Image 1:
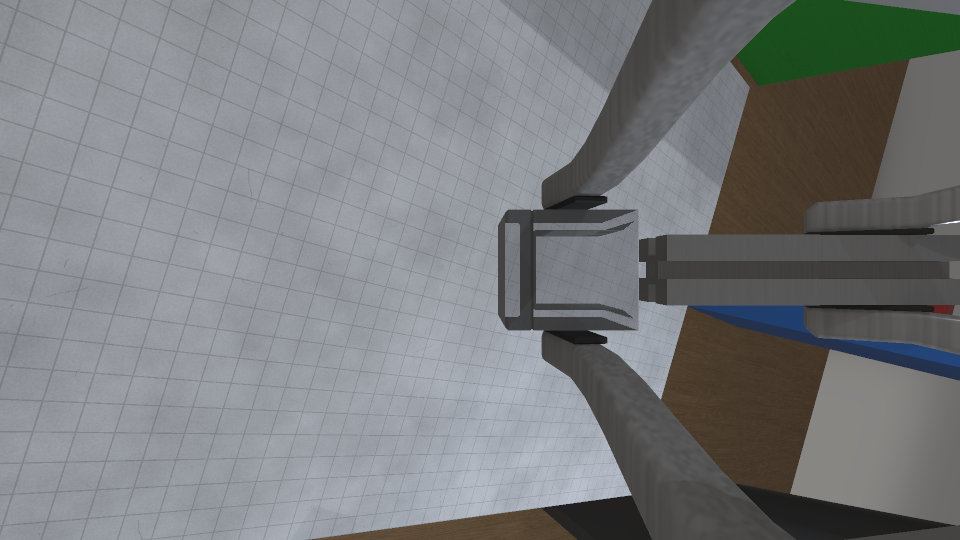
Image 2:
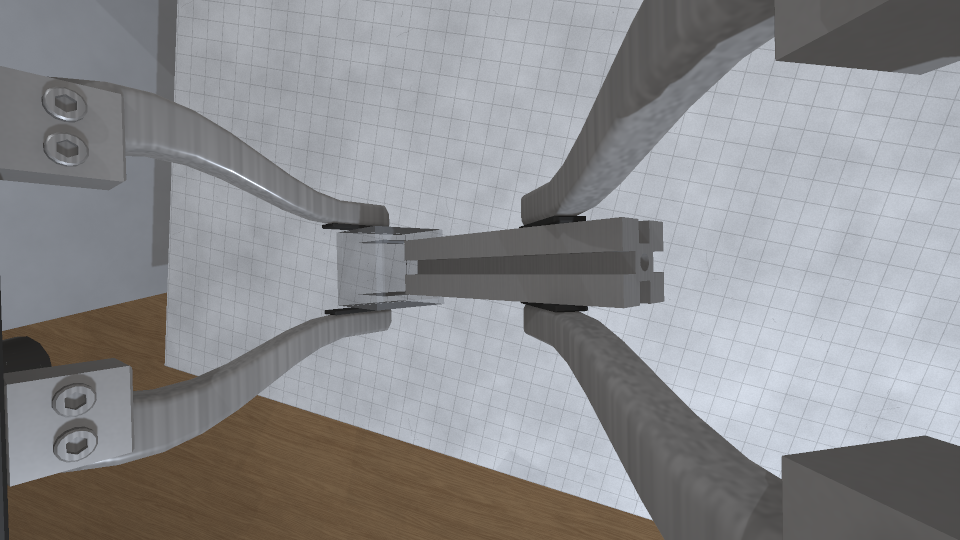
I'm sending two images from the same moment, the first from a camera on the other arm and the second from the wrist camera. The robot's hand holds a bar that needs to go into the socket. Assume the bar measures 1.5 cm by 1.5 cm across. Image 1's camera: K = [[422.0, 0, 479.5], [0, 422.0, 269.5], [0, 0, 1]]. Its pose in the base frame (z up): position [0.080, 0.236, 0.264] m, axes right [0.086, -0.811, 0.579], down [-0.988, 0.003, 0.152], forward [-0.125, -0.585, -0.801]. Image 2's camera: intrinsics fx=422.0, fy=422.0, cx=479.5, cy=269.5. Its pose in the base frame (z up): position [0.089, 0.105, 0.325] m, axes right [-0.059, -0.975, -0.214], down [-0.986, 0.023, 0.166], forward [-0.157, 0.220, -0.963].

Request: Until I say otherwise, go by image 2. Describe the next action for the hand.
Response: It's lined up and straight, so guide it straight in.
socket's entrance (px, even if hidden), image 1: [617, 270]
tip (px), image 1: [651, 270]
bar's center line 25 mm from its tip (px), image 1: [759, 270]
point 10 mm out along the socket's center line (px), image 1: [660, 270]
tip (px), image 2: [426, 267]
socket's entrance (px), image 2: [411, 267]
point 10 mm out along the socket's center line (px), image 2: [431, 267]
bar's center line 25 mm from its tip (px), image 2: [485, 265]
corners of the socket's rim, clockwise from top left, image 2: [386, 239], [433, 240], [434, 293], [388, 296]
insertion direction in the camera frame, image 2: [-0.68, 0.01, 0.74]
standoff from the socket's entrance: 8 mm
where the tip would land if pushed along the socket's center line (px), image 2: [411, 267]
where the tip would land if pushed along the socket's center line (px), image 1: [617, 270]
